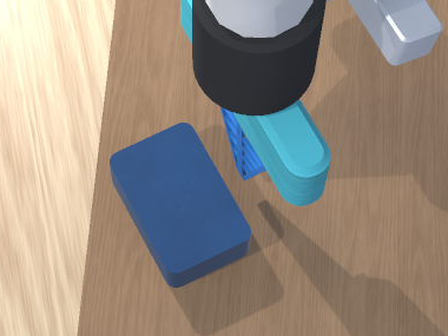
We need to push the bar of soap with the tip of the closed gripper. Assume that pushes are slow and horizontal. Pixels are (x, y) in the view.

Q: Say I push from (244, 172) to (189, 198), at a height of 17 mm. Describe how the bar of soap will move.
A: It slides along with almost no turn.
